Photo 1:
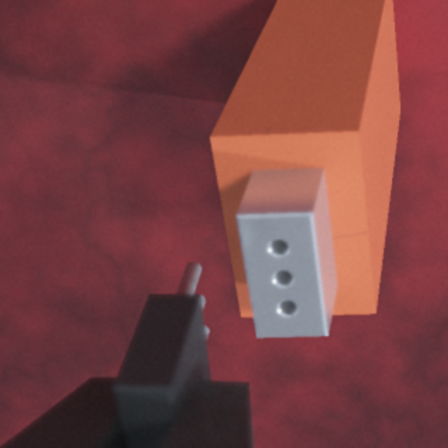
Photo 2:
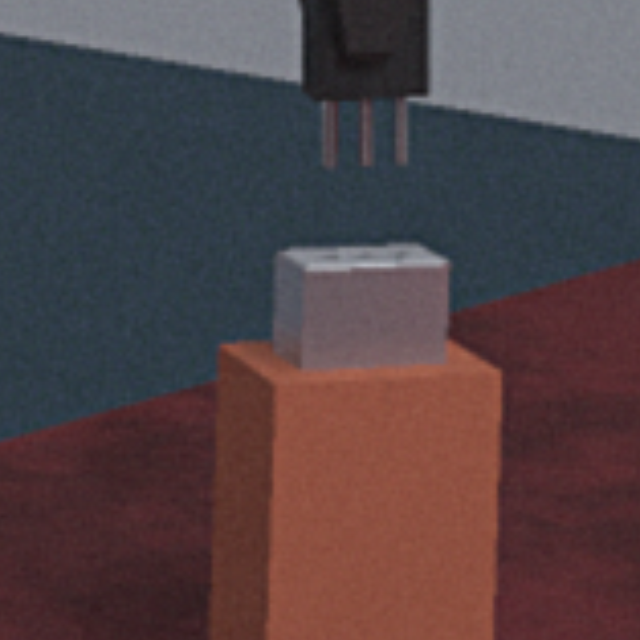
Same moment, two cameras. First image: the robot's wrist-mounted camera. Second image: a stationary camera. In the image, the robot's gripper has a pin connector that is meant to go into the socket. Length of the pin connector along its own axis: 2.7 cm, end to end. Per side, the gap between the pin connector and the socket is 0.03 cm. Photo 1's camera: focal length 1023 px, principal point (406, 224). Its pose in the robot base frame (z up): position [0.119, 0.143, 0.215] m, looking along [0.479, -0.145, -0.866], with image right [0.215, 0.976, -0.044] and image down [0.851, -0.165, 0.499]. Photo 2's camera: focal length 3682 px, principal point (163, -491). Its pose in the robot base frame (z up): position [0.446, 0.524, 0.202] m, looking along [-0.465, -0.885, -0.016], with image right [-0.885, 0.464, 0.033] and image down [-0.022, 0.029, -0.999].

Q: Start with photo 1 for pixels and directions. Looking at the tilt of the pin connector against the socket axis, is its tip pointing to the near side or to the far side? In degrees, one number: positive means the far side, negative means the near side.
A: -2
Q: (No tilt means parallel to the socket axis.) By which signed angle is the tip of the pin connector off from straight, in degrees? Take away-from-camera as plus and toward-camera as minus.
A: -2°
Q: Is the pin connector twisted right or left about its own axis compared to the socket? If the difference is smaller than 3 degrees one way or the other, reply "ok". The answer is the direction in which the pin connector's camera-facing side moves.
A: Right
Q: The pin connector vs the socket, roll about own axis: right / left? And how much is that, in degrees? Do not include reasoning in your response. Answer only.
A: 4 degrees right
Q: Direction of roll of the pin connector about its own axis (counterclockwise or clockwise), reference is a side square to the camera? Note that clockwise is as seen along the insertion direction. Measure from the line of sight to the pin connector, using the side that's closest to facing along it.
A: Counterclockwise
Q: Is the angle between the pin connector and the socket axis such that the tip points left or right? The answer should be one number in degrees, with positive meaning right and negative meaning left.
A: -2
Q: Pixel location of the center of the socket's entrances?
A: (283, 279)
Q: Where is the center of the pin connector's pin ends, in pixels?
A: (197, 300)
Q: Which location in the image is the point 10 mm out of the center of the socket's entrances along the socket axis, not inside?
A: (272, 320)
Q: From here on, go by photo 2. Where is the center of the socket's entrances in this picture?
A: (362, 255)
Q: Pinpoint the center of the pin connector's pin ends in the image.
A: (365, 164)
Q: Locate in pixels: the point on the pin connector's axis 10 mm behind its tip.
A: (365, 92)
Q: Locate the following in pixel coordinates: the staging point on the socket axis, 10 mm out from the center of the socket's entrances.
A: (365, 181)
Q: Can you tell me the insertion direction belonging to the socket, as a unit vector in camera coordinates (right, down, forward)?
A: [-0.03, 1.00, 0.02]
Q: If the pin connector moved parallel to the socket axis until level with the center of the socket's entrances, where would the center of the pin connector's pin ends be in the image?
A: (362, 239)
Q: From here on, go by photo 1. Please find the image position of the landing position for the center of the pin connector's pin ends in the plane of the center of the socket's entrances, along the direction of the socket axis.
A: (214, 258)
